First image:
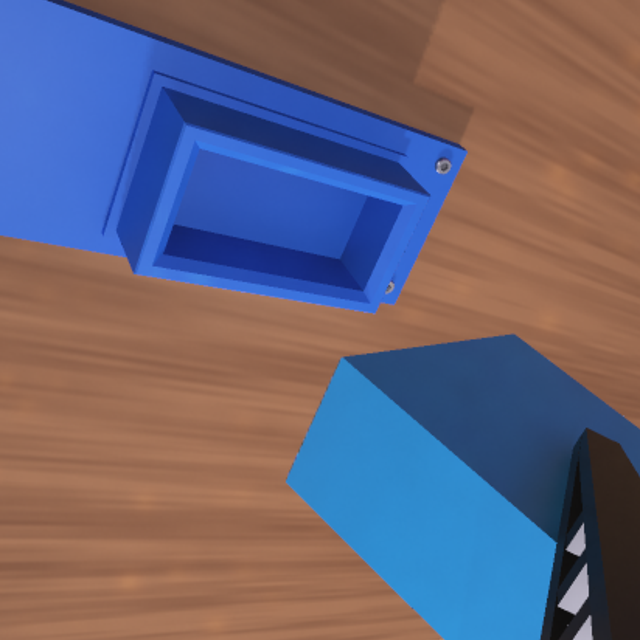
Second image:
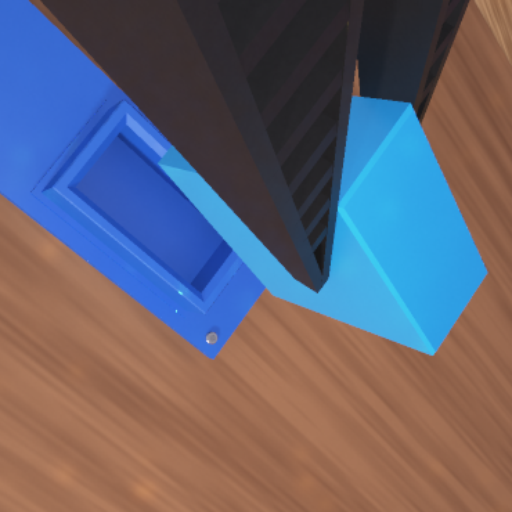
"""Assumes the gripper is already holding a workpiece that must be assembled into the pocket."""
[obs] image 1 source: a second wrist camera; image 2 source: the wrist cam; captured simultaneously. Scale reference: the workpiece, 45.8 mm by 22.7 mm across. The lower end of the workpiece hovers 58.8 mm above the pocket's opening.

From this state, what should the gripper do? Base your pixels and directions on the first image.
Swing the workpiece's rear end 13° left and 15° closer to the camera, pivoting on its leading end. Then push it straight in.

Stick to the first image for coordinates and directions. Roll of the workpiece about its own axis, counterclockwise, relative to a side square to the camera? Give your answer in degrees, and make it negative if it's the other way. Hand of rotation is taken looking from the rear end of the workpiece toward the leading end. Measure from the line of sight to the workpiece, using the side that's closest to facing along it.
31
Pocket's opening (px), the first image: (294, 232)
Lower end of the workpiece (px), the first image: (410, 396)
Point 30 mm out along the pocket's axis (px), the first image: (346, 307)
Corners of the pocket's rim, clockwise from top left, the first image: (202, 152), (406, 209), (366, 295), (165, 259)
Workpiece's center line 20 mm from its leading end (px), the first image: (496, 470)
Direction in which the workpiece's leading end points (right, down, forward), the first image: [-0.74, -0.56, 0.37]
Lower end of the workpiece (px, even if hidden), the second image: (247, 197)
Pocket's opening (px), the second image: (167, 212)
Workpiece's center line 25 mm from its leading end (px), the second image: (323, 217)
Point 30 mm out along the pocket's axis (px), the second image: (203, 206)
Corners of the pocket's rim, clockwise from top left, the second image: (128, 123), (246, 235), (203, 293), (77, 186)
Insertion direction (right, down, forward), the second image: [-0.52, -0.19, 0.83]
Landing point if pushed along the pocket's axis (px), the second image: (168, 211)
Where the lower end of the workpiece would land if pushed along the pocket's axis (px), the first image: (294, 230)

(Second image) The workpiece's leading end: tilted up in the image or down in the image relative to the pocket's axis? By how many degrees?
15° up
